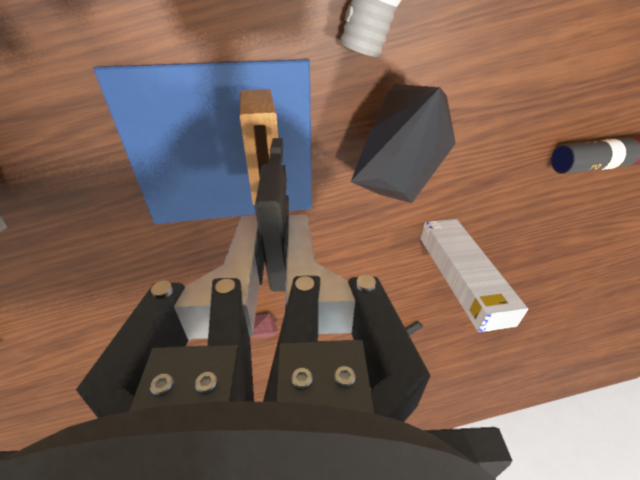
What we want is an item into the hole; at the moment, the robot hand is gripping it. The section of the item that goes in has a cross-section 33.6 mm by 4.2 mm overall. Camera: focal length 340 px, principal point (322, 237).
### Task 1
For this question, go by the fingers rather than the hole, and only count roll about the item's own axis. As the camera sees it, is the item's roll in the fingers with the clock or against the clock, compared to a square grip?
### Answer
against the clock

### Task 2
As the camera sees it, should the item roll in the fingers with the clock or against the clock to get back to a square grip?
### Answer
with the clock

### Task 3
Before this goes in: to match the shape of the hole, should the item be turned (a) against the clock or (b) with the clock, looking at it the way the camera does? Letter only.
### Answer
b

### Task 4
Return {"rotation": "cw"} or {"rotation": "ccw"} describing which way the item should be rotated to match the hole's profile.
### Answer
{"rotation": "cw"}

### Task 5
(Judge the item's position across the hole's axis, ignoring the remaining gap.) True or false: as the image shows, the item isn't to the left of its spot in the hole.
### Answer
True

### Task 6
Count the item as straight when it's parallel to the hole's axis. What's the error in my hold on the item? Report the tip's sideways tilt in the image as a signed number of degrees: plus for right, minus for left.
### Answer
7°

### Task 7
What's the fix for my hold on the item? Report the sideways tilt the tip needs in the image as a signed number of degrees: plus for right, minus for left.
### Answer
-7°
